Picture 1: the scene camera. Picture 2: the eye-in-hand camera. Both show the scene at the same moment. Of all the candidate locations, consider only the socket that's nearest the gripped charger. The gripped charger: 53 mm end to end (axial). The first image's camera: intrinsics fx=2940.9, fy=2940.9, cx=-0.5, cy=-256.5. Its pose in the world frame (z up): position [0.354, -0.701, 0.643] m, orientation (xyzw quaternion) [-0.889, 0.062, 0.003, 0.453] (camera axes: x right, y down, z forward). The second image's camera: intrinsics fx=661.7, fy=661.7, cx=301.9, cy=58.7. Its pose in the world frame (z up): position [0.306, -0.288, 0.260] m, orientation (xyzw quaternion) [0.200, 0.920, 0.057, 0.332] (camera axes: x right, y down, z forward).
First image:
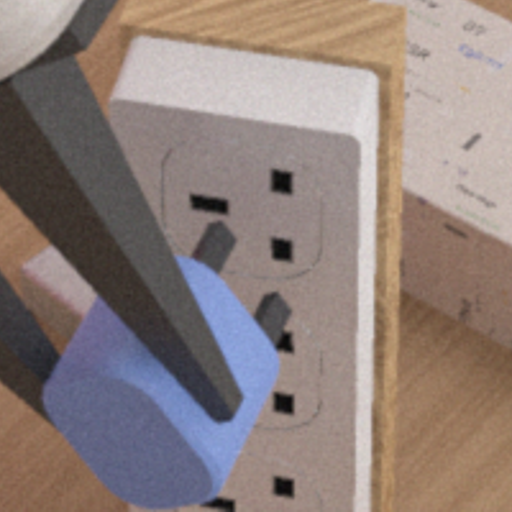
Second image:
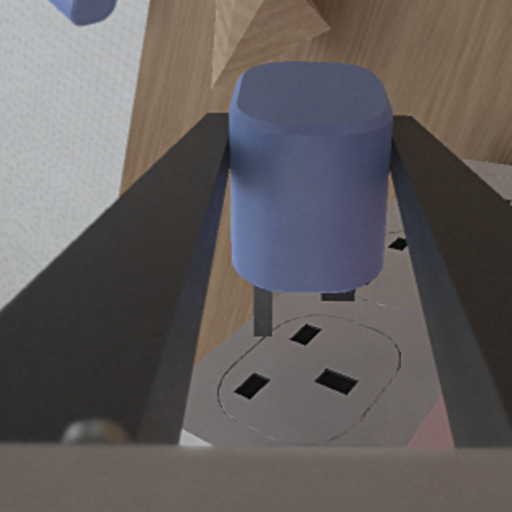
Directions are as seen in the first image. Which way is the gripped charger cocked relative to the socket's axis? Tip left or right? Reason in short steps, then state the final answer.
Tip at (220,274)
50 mm back along its center line: (134,434)
If it were straight, that would be at (167,442)
The difference has a component of 34.6 px left
At about 4.71 px/mm, that's 34.6 / 4.71 = 7.3 mm
Its back end leans asin(7.3 / 50) = 8° that way, so its tip points right
Answer: Right
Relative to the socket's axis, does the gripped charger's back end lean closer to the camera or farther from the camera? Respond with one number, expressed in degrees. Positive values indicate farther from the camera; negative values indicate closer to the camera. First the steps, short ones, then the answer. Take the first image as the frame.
If it were straight, the gripped charger would be seen about 48° from end-on
It's seen about 51° from end-on
Its back end leans 51 - 48 = 3° farther from the camera, so its tip points closer to the camera
Answer: 3
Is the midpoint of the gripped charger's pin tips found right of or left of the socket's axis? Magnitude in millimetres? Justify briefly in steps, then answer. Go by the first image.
Tip at (220,274), socket at (241,209)
Gap along the axis ≈ 19.9 mm
Pushed straight in, it lands at (239,212)
Its miss has a component of 1.0 px left
Scale that way ≈ 4.36 px/mm
Offset = 1.0 / 4.36 = 0.2 mm
Answer: 0.2 mm left
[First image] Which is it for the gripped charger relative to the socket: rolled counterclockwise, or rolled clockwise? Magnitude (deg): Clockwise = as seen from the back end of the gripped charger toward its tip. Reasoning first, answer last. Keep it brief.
Across its tip, its midline runs from (184,228) to (255,319)
Matched to the socket, that would run from (219,229) to (221,317)
So it's rolled about 36° counterclockwise
Answer: 36° counterclockwise
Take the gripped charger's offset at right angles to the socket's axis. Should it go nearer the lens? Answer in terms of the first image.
Yes
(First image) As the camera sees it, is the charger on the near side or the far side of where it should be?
the far side
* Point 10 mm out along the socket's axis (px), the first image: (231,240)
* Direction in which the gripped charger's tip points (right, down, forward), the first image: [0.42, -0.56, 0.71]
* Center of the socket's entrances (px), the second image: (310,371)
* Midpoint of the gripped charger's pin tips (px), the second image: (305,297)
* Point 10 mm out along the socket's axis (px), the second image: (306,335)
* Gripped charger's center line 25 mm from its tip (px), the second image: (308,204)
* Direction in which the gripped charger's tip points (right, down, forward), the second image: [-0.02, 0.95, 0.30]
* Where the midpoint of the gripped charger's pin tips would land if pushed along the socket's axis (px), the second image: (314,369)
